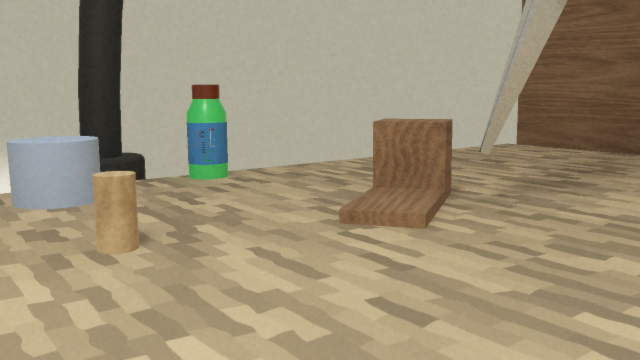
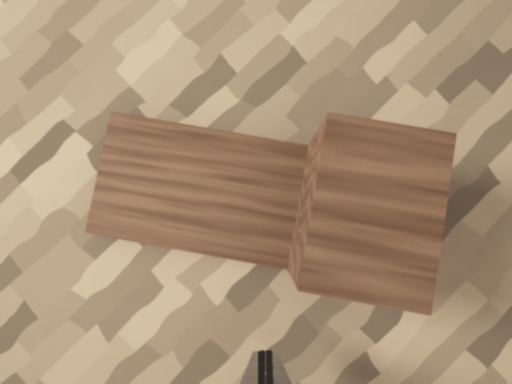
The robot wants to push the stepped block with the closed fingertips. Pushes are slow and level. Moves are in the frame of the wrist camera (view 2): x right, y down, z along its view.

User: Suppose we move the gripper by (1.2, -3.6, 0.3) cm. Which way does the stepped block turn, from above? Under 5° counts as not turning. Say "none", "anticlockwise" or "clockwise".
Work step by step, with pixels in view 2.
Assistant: The push goes from (265, 357) to (296, 259).
In view 2, it goes mostly up.
The center of mass is at (308, 206). Projected to the push's height, it's at (313, 204).
The push's line passes through the center of mass.
Pushing up, through the center of mass, slides it with almost no turn.
Answer: none
